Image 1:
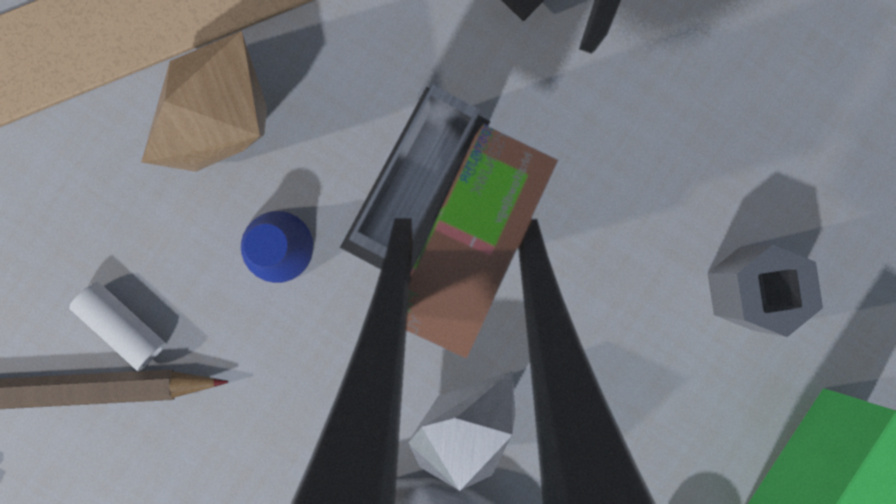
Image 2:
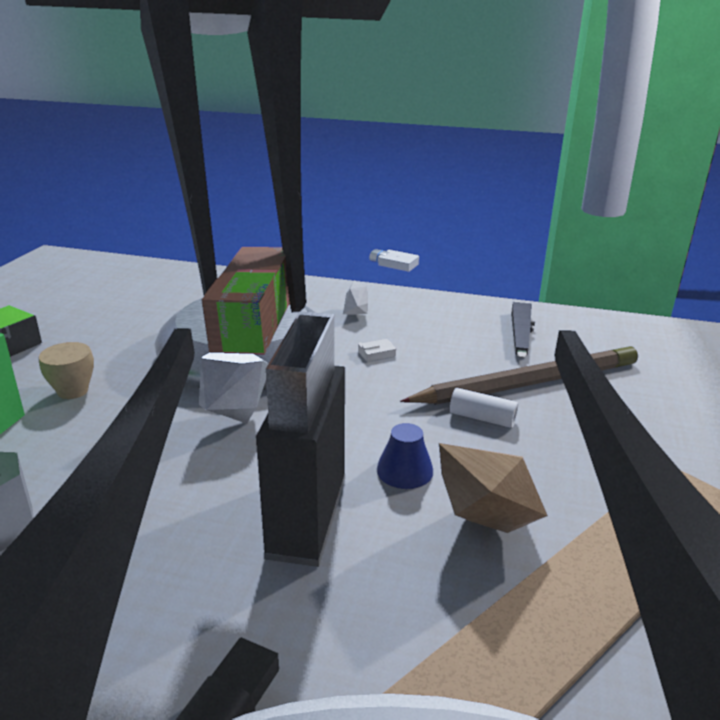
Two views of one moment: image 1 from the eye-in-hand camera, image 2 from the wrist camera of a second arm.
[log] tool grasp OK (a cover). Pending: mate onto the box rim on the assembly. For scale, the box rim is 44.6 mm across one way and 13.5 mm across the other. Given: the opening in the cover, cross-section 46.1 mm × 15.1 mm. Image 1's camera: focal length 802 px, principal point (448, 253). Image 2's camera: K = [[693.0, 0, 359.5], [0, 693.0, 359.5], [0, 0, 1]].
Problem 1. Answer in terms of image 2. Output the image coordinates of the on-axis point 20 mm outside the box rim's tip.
(300, 286)
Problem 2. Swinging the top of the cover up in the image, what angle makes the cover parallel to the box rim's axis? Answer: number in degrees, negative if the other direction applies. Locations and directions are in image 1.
1
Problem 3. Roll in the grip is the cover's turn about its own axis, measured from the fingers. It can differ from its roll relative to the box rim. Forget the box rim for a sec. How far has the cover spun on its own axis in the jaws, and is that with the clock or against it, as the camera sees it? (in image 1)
25 degrees with the clock
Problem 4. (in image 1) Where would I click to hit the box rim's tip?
(414, 174)
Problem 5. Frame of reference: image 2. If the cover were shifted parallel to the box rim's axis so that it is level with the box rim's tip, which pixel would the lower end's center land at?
(255, 323)
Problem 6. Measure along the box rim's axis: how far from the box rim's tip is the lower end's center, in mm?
0.6 mm
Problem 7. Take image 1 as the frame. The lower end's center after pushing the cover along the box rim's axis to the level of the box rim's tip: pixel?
(467, 242)
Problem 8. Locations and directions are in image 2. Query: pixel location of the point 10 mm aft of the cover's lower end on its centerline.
(252, 296)
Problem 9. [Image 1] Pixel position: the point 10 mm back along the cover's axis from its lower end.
(471, 241)
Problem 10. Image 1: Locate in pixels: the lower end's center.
(467, 242)
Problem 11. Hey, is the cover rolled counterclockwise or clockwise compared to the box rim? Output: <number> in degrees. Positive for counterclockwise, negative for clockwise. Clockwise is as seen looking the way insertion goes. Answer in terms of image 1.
3
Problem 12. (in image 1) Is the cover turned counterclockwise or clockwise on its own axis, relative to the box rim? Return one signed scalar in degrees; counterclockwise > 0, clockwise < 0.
3
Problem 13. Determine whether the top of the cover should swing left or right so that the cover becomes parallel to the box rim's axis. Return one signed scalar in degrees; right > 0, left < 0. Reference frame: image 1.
-2
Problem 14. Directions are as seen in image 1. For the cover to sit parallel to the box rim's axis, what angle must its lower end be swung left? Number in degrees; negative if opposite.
-2
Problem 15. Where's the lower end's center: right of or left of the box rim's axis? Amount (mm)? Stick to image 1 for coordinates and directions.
Right, 13.3 mm
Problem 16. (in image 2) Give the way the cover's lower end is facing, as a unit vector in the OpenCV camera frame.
[0.02, 0.88, 0.48]
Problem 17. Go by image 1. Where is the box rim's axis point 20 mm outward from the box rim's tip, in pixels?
(413, 164)
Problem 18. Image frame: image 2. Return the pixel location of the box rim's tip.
(302, 339)
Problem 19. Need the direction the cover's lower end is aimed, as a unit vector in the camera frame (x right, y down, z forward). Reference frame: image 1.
[-0.07, 0.00, 1.00]
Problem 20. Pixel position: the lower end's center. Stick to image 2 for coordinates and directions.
(255, 322)
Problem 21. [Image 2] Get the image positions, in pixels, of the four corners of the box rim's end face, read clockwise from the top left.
(299, 311), (334, 314), (306, 372), (265, 368)
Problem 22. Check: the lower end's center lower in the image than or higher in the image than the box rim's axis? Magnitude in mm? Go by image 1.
Lower, 17.1 mm
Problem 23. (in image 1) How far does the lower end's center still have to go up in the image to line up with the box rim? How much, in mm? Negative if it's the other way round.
17.1
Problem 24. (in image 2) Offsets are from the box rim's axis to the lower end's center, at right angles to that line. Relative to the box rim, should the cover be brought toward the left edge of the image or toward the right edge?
It should be brought toward the right edge.
